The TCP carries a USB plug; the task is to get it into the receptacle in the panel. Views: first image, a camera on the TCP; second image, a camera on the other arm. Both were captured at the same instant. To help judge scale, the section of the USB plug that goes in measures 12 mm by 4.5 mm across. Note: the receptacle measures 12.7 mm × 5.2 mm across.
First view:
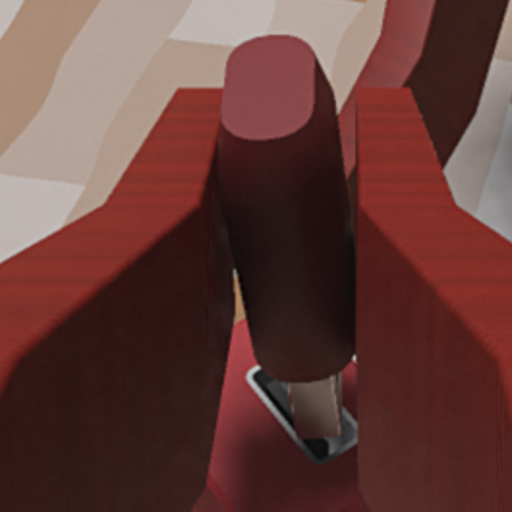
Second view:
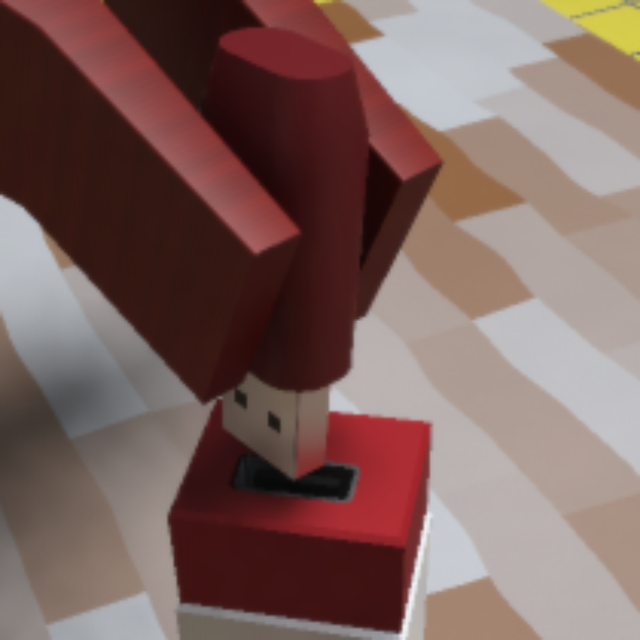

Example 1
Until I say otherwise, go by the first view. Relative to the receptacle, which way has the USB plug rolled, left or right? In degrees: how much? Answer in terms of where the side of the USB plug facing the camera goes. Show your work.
Across its tip, its midline runs from [298, 388] to [342, 385]
Matched to the receptacle, that would run from [302, 399] to [338, 374]
So it's rolled about 37° left
So: 37° left
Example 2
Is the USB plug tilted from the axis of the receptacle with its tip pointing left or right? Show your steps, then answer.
Tip at [320, 387]
30 mm back along its center line: [285, 180]
If it were straight, that would be at [316, 179]
The difference has a component of 31.8 px left
At about 11.36 px/mm, that's 31.8 / 11.36 = 2.8 mm
Its upper end leans asin(2.8 / 30) = 5° that way, so its tip points right
So: right
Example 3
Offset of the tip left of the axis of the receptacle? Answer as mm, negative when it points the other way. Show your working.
Tip at [320, 387], receptacle at [303, 404]
Gap along the axis ≈ 4.7 mm
Pushed straight in, it lands at [320, 414]
Its miss has a component of 16.8 px right
Scale that way ≈ 9.64 px/mm
Offset = 16.8 / 9.64 = 1.7 mm
So: -1.7
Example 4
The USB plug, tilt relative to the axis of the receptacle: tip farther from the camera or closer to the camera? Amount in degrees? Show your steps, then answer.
If it were straight, the USB plug would be seen about 35° from end-on
It's seen about 36° from end-on
Its upper end leans 36 - 35 = 1° farther from the camera, so its tip points closer to the camera
So: 1° closer
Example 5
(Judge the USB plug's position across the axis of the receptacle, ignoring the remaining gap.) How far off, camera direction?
1.3 mm too close to the camera.
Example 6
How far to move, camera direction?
1.3 mm away from the camera.
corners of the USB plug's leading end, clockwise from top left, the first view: [299, 339], [342, 336], [342, 438], [296, 440]
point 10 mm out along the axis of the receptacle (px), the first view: [301, 344]
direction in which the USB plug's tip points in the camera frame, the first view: [0.09, 0.81, 0.59]
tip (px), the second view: [272, 446]
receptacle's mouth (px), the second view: [294, 477]
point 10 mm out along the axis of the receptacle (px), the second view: [291, 405]
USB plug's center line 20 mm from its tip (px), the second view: [278, 279]
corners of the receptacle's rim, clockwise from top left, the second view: [244, 455], [356, 468], [347, 500], [232, 486]
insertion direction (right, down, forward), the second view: [0.04, 0.70, 0.71]
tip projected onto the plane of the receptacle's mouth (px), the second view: [274, 479]
